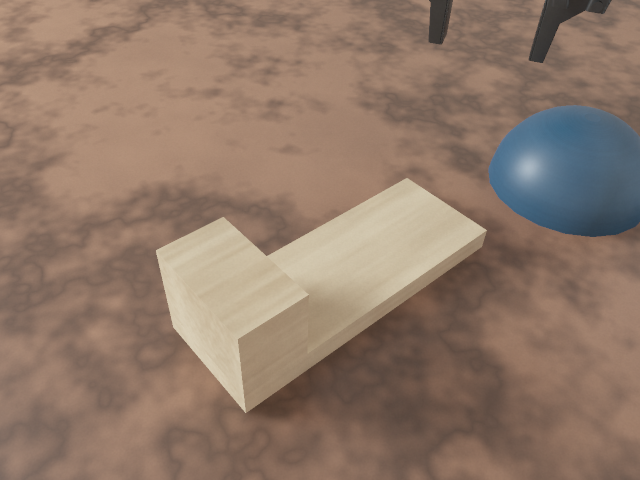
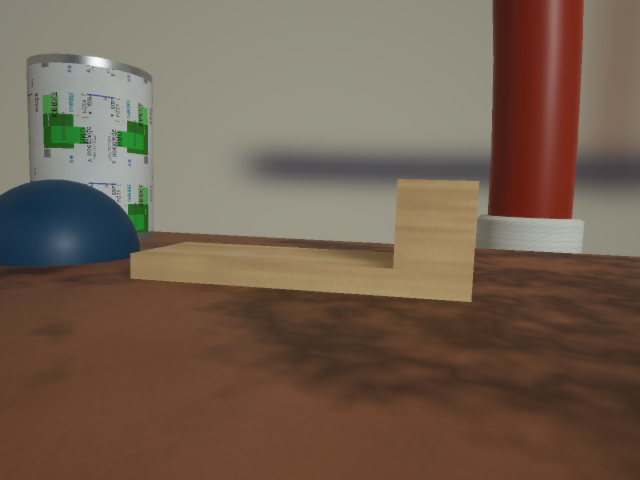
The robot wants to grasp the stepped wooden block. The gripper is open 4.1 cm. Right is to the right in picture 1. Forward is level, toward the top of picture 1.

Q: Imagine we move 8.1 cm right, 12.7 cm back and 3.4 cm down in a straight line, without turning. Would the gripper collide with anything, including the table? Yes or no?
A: Yes
